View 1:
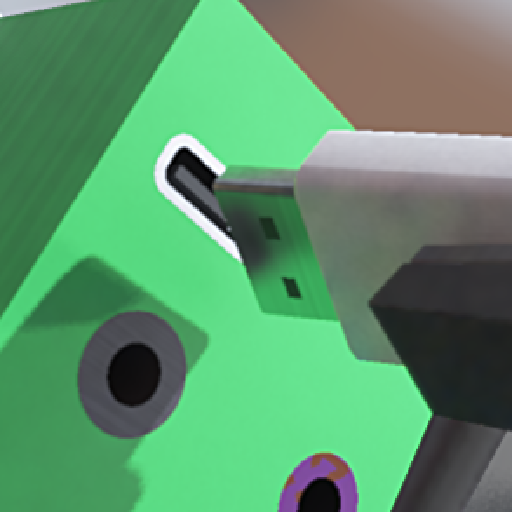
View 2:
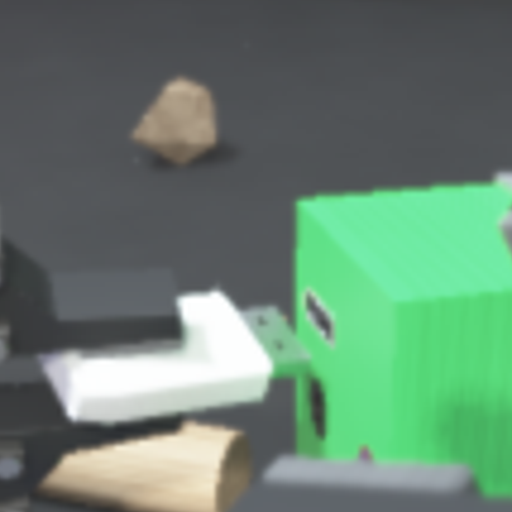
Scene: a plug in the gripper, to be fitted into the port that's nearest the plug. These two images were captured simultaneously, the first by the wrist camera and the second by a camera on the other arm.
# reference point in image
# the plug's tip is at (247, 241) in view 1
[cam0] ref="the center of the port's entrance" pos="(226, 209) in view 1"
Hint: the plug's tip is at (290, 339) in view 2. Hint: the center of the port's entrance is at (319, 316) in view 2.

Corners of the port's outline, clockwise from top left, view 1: (181, 140), (287, 239), (268, 274), (159, 177)
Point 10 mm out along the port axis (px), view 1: (296, 208)
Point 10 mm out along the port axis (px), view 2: (267, 322)
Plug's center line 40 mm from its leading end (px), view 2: (90, 366)
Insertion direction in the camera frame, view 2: [0.92, -0.12, 0.36]
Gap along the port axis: 0.0056 m
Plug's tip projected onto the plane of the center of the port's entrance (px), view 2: (319, 336)
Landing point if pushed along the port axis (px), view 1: (209, 241)
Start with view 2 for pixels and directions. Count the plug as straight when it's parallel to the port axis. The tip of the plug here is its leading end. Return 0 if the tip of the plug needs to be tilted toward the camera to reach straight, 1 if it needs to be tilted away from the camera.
0
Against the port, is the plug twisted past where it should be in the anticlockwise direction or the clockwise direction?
clockwise
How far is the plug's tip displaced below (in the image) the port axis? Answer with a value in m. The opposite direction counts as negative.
+0.0035
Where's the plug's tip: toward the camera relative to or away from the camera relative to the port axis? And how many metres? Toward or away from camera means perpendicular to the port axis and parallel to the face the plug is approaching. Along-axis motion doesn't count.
Away, 0.0015 m
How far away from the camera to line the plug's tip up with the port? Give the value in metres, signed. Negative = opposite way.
-0.0015
